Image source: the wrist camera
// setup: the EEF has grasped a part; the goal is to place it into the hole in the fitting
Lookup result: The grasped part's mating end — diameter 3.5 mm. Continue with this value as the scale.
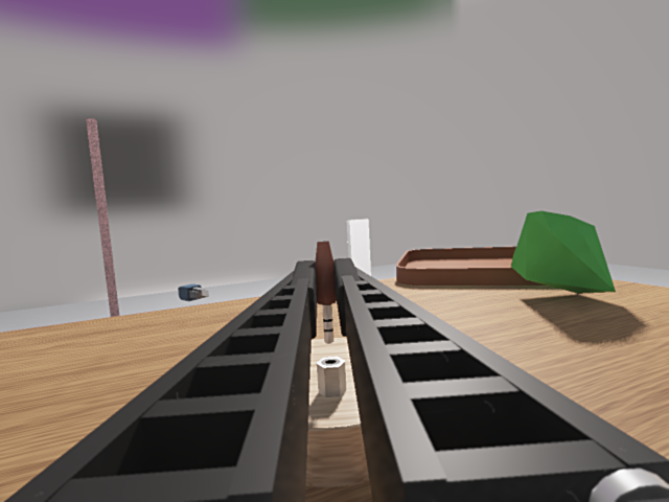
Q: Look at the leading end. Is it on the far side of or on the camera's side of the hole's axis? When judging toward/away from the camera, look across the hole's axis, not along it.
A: Far side
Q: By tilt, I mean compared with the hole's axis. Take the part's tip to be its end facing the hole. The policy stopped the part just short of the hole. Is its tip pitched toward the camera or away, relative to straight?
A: Its tip is pitched toward the camera.
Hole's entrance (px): (330, 361)
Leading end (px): (329, 343)
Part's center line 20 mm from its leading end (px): (325, 286)
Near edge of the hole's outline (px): (330, 364)
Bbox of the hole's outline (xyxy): [325, 359, 336, 364]
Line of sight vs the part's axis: 77°
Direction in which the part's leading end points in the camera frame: [0.06, 1.00, 0.00]
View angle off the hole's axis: 68°
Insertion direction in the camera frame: [0.06, 0.99, 0.11]
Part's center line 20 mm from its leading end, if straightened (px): (326, 287)
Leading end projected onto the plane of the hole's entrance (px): (330, 359)
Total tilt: 6°
